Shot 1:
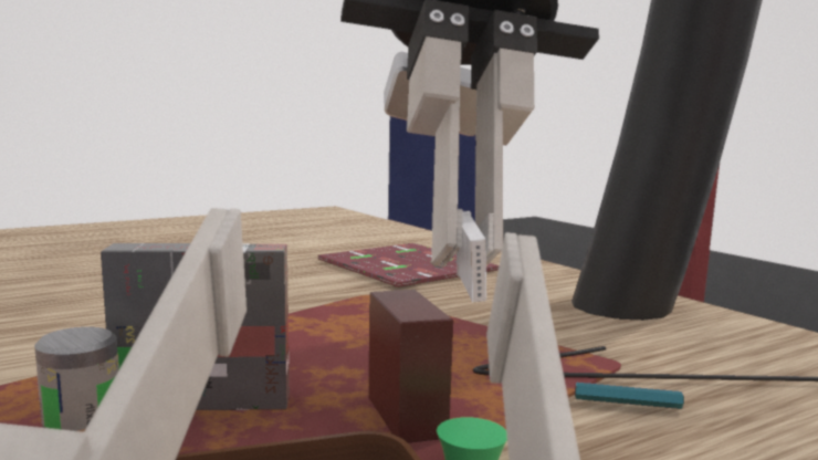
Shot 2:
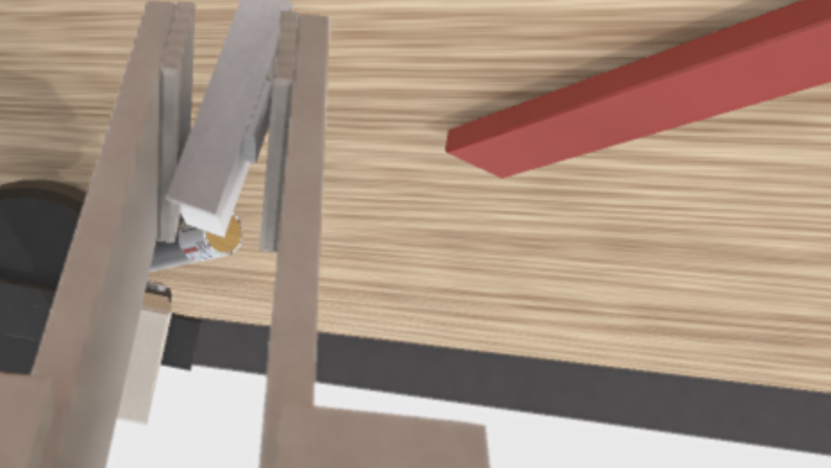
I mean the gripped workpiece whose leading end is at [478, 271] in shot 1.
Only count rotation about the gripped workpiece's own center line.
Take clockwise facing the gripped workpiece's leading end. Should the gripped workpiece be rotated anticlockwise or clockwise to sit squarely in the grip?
clockwise

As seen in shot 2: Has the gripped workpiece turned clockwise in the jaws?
yes
